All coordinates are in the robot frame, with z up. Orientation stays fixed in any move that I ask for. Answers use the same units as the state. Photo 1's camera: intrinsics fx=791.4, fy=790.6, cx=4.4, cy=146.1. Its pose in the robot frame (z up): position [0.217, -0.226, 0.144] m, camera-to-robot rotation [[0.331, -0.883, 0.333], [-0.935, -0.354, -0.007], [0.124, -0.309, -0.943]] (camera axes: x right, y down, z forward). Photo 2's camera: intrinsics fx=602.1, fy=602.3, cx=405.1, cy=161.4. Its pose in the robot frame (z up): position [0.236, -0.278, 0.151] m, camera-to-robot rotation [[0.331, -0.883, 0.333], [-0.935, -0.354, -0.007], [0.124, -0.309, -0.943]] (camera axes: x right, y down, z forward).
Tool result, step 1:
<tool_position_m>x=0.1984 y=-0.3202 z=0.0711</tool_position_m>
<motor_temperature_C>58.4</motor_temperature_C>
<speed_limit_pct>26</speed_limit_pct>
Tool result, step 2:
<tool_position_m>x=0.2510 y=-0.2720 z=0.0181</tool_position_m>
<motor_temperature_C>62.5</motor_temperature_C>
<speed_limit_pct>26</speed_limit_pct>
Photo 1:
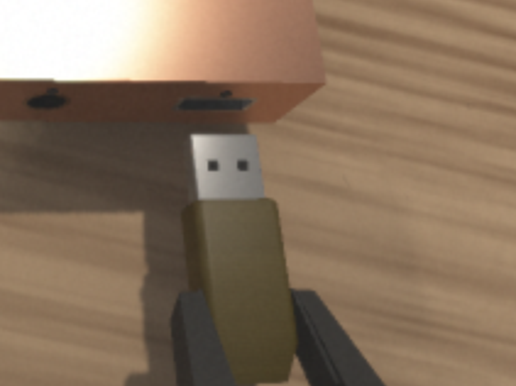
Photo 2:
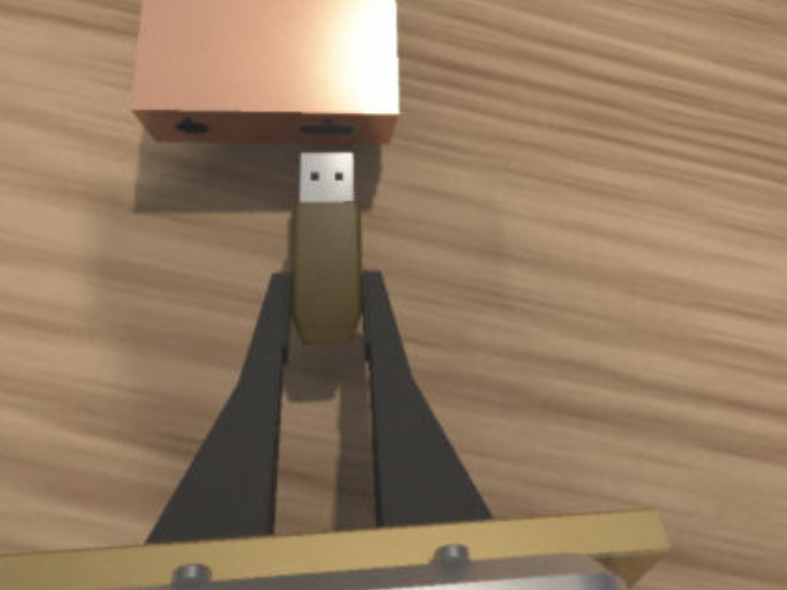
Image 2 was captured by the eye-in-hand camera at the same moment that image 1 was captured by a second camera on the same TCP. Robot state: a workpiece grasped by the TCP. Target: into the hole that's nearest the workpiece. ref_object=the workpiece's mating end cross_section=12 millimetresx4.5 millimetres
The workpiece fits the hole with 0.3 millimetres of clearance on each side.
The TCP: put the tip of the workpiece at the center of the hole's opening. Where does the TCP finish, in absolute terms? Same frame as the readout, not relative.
x=0.2569 y=-0.2696 z=0.0181
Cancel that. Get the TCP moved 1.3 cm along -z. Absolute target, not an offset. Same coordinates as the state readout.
x=0.2510 y=-0.2720 z=0.0051
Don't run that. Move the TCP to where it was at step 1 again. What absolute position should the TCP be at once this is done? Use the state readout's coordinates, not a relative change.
x=0.1984 y=-0.3202 z=0.0711
